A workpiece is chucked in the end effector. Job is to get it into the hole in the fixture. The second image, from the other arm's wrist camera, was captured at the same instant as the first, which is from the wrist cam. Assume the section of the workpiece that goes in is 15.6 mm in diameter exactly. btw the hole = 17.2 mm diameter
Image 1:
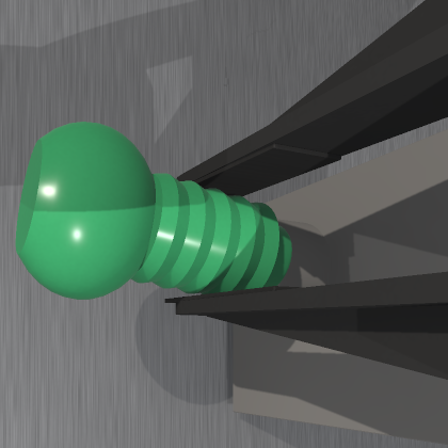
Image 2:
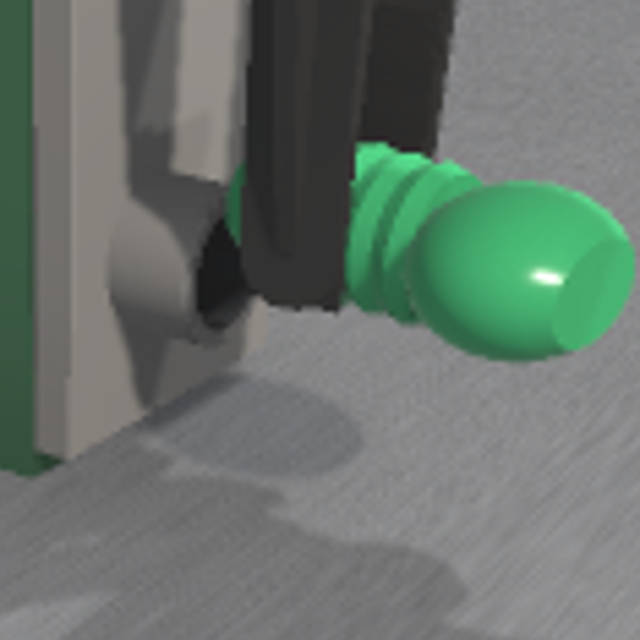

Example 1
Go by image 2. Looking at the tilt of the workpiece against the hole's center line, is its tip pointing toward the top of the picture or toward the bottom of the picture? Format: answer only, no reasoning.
Up

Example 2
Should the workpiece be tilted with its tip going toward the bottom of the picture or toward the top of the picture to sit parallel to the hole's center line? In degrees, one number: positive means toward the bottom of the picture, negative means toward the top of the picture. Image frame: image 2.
2.5

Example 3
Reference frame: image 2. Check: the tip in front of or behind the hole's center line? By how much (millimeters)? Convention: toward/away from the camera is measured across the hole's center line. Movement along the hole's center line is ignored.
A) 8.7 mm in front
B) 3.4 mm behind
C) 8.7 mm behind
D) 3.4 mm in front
D

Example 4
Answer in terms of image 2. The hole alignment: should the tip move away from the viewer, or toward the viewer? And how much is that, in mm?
Away, 3.4 mm

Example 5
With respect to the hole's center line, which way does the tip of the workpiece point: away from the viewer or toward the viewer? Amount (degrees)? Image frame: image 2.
Away, 7.0°

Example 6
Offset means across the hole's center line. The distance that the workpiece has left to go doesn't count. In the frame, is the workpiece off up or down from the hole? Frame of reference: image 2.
up

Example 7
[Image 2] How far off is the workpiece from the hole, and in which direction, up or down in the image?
11.2 mm up
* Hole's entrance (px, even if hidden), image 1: (250, 265)
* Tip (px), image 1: (269, 259)
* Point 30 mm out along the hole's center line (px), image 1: (140, 255)
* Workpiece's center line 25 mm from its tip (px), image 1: (171, 234)
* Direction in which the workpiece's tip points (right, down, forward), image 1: [0.91, 0.17, 0.38]
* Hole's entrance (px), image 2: (229, 269)
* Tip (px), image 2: (258, 195)
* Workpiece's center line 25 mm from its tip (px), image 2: (400, 237)
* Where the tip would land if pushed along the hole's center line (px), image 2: (236, 190)
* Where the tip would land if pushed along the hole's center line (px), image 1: (282, 261)
